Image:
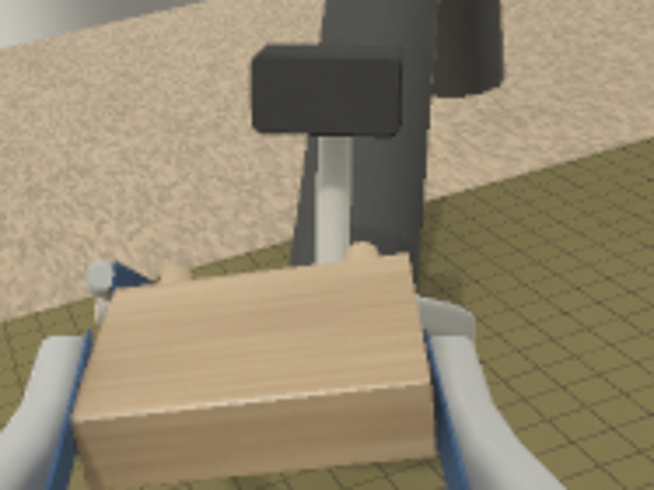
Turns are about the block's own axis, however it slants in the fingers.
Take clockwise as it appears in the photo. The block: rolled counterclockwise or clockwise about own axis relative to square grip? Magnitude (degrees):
9 degrees counterclockwise
